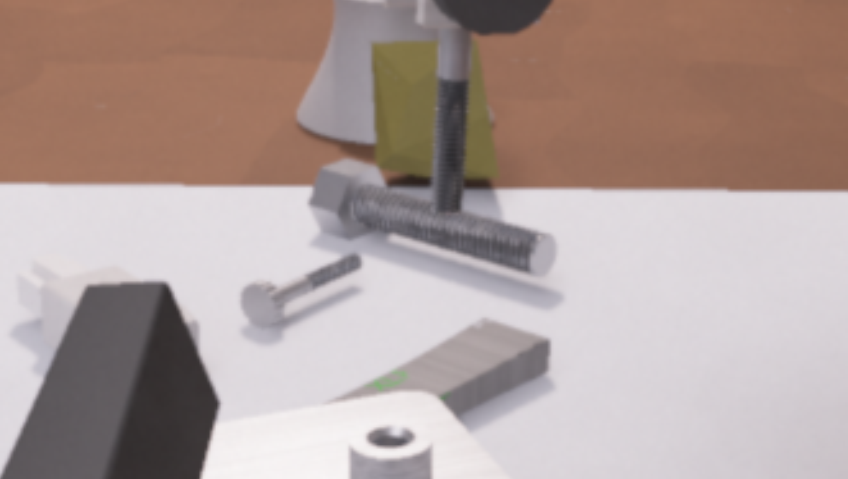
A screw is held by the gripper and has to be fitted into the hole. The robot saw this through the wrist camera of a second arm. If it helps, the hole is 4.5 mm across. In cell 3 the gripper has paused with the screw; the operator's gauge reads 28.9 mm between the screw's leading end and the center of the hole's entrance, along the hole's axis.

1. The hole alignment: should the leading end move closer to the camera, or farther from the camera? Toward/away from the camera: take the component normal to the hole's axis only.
closer
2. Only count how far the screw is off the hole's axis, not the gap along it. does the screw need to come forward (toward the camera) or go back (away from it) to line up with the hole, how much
forward, 2.6 mm
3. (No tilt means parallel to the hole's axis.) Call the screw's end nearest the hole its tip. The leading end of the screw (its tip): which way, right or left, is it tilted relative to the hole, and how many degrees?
Left, 2°
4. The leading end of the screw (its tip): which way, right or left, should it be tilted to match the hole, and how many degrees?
Right, 2°
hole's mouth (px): (390, 437)
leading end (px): (446, 209)
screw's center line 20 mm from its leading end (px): (455, 46)
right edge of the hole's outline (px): (409, 437)
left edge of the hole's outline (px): (372, 437)
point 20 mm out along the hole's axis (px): (391, 286)
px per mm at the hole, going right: 8.2
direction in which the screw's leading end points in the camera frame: [-0.09, 0.95, 0.29]
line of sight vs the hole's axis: 63°
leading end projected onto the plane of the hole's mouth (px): (442, 427)
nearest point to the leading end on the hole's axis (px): (392, 216)
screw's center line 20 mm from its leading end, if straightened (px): (449, 47)
